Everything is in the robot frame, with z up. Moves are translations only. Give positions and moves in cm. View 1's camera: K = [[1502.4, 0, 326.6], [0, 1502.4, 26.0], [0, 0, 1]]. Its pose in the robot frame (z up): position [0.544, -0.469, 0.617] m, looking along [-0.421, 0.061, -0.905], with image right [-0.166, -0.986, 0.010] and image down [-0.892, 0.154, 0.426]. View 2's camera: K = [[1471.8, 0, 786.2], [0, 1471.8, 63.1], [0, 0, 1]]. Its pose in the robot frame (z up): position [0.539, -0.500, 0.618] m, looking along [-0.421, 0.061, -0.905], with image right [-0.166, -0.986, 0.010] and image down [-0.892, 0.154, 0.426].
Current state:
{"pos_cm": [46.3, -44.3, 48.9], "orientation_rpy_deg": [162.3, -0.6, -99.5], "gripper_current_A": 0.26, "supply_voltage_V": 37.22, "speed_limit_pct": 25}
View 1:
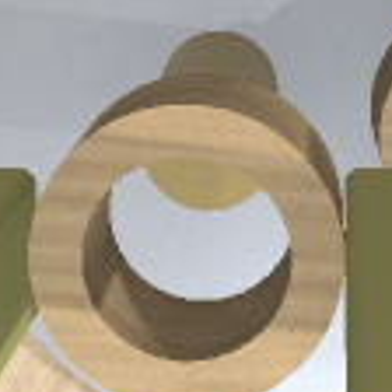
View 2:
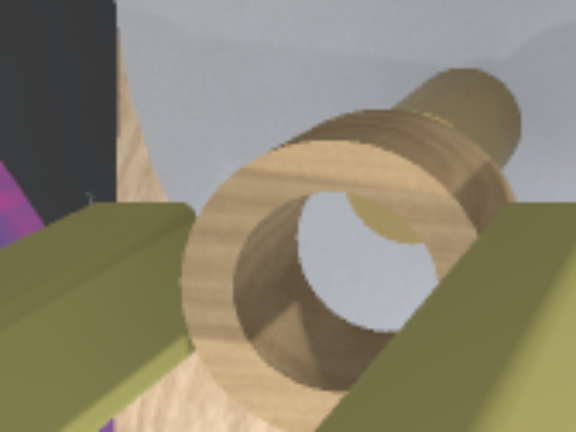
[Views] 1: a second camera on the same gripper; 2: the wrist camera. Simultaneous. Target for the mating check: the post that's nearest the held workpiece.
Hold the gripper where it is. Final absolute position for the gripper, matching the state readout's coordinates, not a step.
[46.3, -44.3, 48.9]
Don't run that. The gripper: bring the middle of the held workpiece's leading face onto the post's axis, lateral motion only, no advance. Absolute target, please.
[46.7, -44.4, 48.8]
